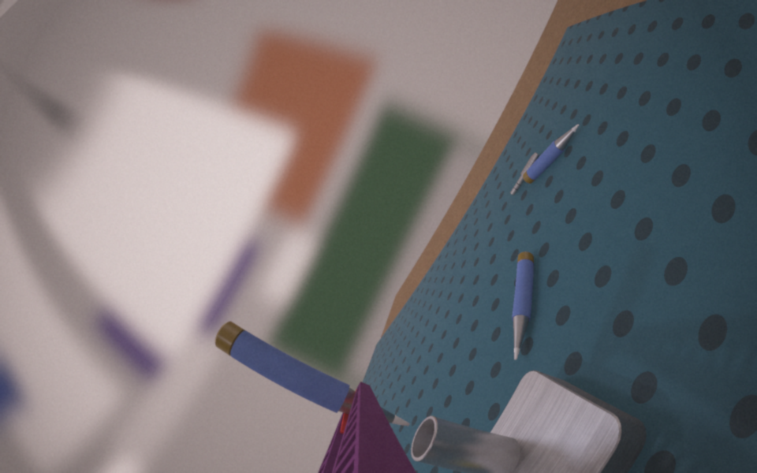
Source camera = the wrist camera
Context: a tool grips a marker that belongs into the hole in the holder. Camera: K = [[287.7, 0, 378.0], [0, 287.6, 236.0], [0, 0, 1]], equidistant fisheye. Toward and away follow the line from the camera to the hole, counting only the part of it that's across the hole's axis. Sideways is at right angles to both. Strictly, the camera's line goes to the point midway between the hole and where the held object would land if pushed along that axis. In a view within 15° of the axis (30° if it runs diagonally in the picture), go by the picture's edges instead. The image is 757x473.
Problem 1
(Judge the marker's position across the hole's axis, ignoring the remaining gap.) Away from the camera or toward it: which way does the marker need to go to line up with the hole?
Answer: toward

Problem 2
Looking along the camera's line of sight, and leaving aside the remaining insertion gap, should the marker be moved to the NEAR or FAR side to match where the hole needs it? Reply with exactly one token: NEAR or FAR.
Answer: NEAR
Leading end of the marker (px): (408, 424)
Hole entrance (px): (423, 438)
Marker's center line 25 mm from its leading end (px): (360, 406)
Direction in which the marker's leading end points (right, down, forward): [0.90, 0.44, -0.02]
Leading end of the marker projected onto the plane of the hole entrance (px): (421, 428)
